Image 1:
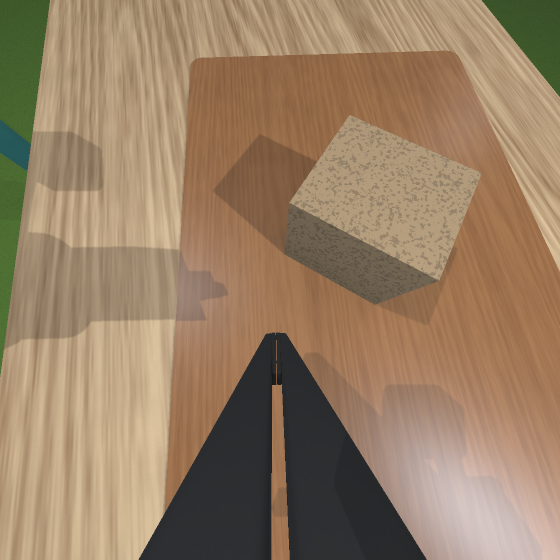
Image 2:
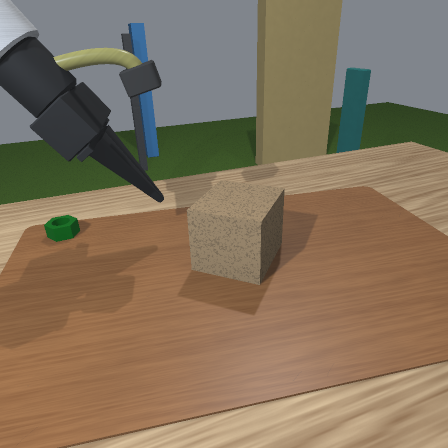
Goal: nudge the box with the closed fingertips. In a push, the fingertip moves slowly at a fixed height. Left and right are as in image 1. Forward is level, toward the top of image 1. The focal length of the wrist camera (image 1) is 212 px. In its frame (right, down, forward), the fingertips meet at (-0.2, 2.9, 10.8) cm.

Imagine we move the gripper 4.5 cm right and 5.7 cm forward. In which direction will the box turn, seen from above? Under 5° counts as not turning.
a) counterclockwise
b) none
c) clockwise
b

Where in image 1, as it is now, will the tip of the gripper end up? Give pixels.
(352, 237)

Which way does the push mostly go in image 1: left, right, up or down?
up

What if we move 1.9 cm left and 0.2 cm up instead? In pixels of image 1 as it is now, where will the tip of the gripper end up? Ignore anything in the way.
(238, 337)

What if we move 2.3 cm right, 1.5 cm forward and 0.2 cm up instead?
(319, 307)

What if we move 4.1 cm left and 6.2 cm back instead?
(179, 489)

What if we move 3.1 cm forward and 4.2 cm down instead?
(276, 295)

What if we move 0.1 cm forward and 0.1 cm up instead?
(276, 335)

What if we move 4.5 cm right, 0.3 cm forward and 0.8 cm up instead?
(370, 331)

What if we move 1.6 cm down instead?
(276, 338)

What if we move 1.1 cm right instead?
(297, 337)
